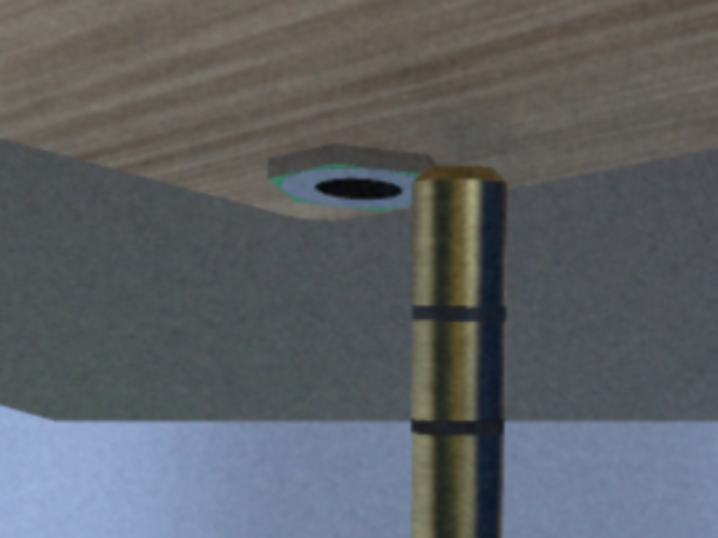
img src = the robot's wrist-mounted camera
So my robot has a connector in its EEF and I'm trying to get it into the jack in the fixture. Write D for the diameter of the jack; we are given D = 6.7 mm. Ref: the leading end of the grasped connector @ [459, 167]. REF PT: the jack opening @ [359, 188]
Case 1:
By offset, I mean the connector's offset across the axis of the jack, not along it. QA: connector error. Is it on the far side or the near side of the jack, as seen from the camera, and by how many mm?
Near side, 16.3 mm

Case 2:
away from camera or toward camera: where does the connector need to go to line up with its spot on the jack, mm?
away from camera, 16.3 mm

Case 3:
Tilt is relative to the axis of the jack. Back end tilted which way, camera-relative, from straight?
Away from the camera.

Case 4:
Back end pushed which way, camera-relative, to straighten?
Toward the camera.

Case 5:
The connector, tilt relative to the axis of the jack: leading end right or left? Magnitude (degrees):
left, 2 degrees

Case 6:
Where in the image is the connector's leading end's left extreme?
[426, 167]

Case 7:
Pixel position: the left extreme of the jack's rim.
[314, 187]

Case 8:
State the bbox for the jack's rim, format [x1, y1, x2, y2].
[314, 177, 403, 199]

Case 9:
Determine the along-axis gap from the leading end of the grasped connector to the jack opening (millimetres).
2.5 mm

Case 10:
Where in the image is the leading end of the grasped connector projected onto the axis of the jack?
[357, 221]

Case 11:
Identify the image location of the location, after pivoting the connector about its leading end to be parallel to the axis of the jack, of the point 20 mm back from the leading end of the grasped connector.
[450, 469]

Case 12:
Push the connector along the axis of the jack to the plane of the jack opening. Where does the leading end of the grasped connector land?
[461, 130]

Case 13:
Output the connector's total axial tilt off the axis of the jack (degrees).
11 degrees
